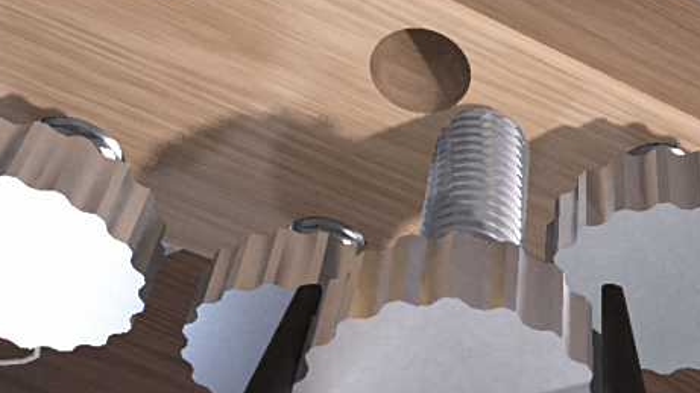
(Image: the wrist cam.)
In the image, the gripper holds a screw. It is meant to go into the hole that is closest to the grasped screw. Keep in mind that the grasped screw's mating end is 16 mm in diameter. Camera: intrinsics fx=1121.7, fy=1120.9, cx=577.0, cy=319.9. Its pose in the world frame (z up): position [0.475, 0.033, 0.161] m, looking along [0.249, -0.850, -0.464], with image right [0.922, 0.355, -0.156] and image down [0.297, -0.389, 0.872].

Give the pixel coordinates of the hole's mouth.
x=420, y=72
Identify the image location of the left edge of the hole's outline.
x=369, y=63
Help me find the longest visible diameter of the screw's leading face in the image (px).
87 px
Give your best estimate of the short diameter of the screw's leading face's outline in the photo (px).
74 px
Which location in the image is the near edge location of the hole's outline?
x=425, y=28
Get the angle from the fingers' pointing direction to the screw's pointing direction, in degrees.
0°
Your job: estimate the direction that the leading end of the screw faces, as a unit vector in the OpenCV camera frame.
[0.00, -0.64, 0.77]
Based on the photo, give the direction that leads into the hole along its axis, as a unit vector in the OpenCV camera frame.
[0.01, -0.73, 0.69]
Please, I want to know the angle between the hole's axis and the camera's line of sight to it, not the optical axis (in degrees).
35°
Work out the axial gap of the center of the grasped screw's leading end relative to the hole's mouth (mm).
3 mm
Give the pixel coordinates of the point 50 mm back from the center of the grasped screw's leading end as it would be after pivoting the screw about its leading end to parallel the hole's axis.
x=457, y=374
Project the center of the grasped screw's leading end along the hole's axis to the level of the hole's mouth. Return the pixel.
x=484, y=135
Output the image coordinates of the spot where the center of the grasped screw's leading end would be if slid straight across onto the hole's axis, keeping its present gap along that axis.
x=418, y=84
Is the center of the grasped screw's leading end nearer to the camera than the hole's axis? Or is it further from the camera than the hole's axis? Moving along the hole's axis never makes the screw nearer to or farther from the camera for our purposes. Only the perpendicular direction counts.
further
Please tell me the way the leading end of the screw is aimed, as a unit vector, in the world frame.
[0.00, -0.41, -0.91]
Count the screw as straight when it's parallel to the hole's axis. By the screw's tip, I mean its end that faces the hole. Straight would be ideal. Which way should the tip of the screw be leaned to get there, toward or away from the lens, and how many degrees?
Toward the lens, 7°
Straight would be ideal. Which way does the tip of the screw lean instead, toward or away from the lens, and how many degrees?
Away from the lens, 7°
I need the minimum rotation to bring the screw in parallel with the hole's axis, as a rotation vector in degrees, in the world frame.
[7, 2, -1]
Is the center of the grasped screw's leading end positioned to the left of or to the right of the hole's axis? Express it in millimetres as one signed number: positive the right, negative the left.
+12
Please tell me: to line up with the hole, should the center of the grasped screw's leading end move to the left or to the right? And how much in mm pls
left, 12 mm
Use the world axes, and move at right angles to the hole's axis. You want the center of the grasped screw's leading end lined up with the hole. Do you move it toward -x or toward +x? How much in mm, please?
-x, 14 mm
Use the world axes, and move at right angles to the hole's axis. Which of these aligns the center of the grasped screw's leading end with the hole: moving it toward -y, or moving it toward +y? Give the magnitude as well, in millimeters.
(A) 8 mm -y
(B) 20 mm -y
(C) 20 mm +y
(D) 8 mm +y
D
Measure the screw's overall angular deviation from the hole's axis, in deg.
7°
